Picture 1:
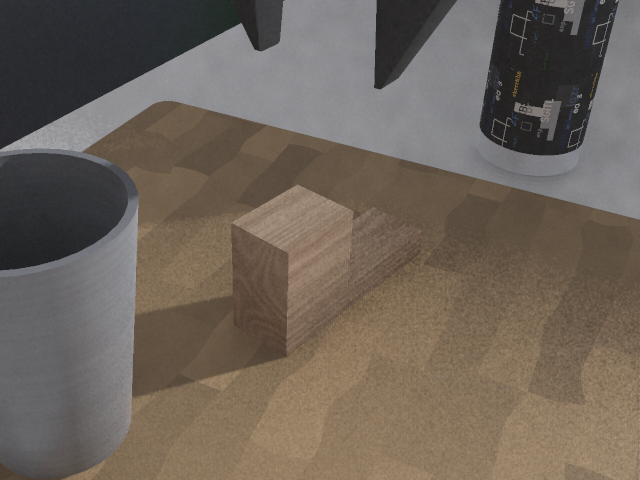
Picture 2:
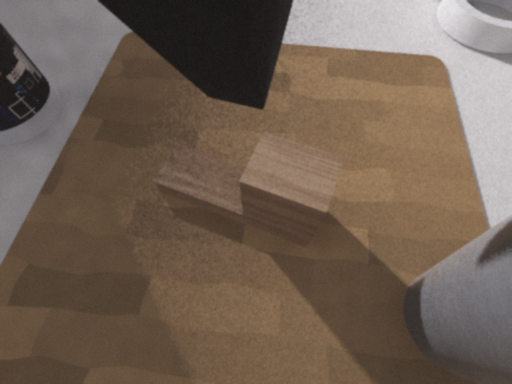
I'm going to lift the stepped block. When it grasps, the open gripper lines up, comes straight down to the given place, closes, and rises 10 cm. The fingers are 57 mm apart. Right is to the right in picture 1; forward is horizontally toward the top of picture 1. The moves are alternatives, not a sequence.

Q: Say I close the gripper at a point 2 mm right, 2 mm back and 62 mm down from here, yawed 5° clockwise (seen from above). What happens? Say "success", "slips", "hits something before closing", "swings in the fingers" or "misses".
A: misses

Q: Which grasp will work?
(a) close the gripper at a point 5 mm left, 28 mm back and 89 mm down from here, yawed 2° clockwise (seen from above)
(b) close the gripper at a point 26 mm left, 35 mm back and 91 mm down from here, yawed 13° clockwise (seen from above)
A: (b)

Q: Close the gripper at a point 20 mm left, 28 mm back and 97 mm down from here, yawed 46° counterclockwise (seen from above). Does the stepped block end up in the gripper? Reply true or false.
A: false

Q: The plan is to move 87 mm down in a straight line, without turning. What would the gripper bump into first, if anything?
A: Nothing

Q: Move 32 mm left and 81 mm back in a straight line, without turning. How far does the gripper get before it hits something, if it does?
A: All the way
